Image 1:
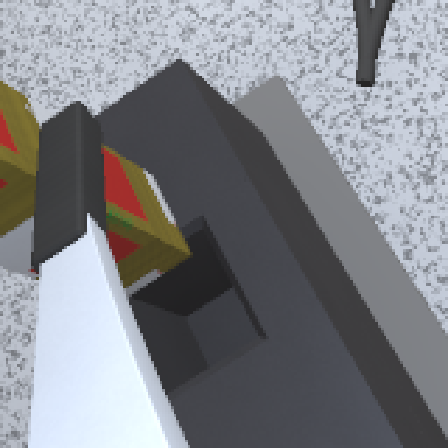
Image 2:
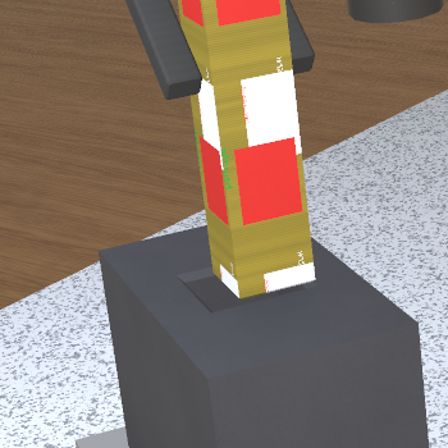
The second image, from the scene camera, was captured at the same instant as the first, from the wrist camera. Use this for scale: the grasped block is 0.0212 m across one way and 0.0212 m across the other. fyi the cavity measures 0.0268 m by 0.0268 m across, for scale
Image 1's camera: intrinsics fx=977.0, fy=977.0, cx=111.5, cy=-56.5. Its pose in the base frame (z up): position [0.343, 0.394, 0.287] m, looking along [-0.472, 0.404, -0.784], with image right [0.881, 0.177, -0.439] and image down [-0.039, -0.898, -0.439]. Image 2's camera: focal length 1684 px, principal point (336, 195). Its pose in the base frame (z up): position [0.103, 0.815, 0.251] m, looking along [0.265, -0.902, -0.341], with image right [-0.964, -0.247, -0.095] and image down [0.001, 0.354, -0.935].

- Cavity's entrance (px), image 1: (177, 310)
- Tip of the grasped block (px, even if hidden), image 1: (134, 239)
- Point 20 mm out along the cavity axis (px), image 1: (139, 296)
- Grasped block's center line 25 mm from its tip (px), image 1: (83, 215)
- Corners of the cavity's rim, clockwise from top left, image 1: (105, 287), (199, 226), (255, 335), (153, 400)
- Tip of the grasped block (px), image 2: (263, 278)
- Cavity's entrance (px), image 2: (245, 280)
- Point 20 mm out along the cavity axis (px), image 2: (237, 212)
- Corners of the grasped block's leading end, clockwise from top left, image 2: (216, 274), (285, 257), (312, 281), (241, 299)
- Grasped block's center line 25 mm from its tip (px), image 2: (253, 189)
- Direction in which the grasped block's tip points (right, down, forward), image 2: [0.09, 0.94, 0.34]
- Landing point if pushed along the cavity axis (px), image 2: (266, 300)
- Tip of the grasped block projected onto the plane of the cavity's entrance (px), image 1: (146, 245)

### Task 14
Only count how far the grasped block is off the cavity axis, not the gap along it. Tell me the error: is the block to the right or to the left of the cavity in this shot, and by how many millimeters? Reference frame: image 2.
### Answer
To the right, 5 millimeters

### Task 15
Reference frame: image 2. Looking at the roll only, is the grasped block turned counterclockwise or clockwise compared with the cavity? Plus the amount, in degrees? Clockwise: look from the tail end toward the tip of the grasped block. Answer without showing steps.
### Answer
0°

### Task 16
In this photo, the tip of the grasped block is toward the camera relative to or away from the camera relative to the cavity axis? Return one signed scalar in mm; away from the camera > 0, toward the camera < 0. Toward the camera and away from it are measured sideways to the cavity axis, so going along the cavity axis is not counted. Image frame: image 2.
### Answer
-16

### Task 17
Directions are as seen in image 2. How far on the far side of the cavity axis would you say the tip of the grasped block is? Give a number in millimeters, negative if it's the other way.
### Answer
-16

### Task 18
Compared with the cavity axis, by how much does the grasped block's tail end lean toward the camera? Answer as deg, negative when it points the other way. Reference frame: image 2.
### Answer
0

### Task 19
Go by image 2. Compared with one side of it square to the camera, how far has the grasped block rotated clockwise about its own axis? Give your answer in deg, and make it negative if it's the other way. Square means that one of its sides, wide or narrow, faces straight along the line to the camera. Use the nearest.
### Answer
-18
